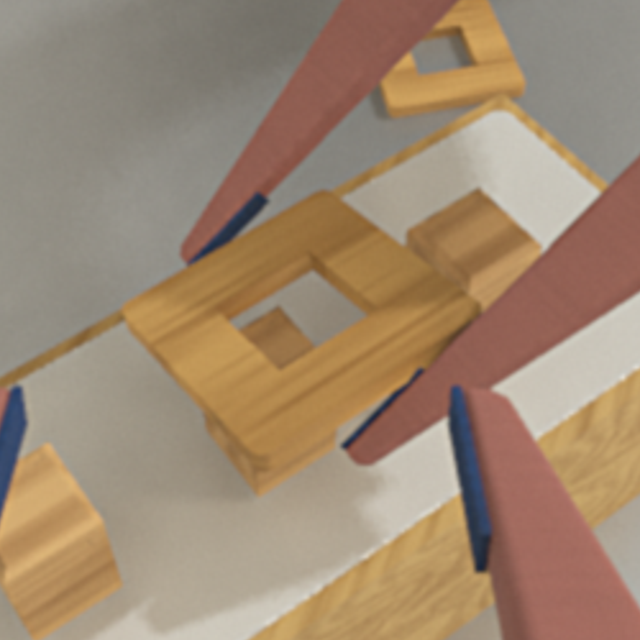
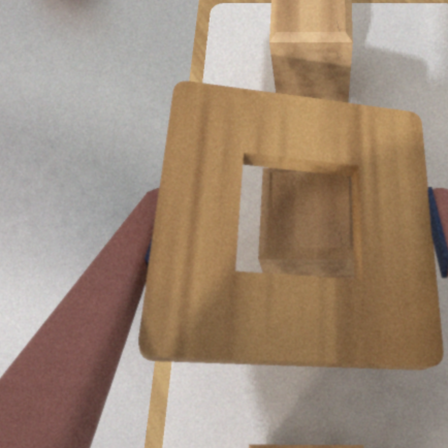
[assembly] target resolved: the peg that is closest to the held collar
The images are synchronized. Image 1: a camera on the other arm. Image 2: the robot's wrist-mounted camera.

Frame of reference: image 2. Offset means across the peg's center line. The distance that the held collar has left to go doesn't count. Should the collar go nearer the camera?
No

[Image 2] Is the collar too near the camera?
Yes

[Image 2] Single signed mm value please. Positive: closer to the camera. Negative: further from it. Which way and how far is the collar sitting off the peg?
6.8

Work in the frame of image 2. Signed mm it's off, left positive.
3.1 mm

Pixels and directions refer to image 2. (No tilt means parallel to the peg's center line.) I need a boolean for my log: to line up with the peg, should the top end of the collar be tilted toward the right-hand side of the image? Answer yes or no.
no
